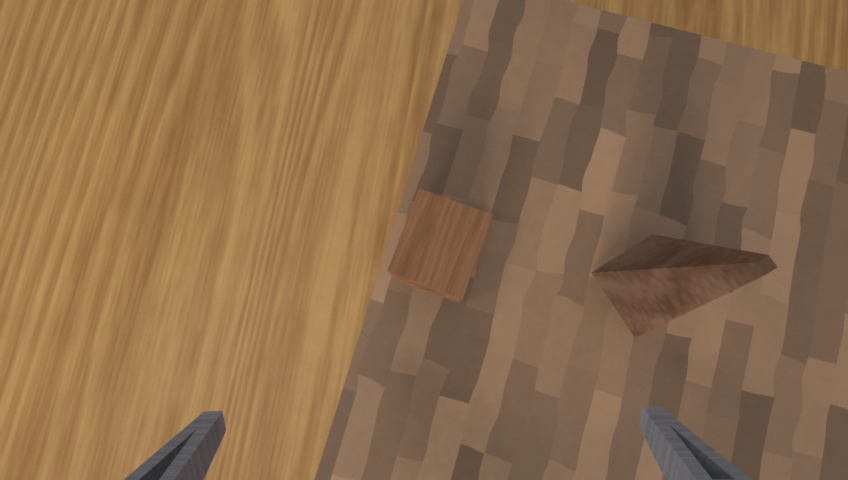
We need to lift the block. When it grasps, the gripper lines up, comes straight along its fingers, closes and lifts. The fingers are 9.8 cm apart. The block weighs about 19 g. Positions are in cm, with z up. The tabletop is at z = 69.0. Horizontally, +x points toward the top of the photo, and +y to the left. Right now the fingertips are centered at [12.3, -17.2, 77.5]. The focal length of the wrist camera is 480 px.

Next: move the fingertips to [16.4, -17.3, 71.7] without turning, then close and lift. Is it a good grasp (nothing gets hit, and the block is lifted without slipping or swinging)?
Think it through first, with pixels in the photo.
Open fingertips: [300, 273] and [566, 269]
Their height above the table: 2.7 cm
Way in: clear.
The fingers overlap it by 1.2 cm from their tips.
Width at the pads: 3.0 cm
Once gripped, the pads press on it about 10° from head-on.
Weight: about 19 g
Center of mass: [439, 249]
The pads can hold that.
Answer: Yes

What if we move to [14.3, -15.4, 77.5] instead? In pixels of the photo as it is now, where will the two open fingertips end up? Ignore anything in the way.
[157, 334] and [561, 329]
